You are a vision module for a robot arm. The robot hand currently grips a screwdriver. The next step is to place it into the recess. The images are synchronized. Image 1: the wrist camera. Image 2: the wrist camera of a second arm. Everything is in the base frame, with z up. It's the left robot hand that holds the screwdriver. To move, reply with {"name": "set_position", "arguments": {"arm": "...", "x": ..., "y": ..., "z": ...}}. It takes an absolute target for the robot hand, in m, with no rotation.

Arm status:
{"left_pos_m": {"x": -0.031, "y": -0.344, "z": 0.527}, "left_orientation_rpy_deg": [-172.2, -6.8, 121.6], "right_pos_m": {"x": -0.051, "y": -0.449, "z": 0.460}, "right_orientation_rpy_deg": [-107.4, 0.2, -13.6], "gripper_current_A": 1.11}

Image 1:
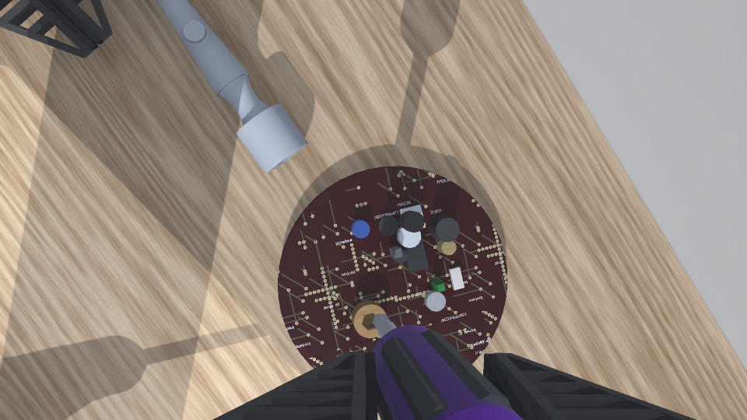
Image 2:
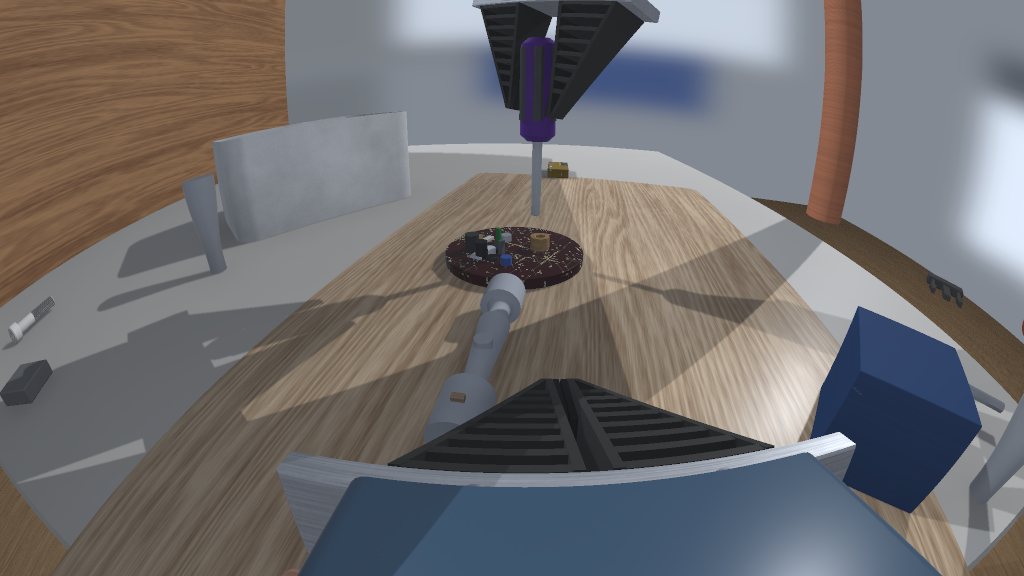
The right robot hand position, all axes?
{"x": -0.051, "y": -0.449, "z": 0.460}

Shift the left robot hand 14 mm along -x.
{"name": "set_position", "arguments": {"arm": "left", "x": -0.045, "y": -0.344, "z": 0.527}}
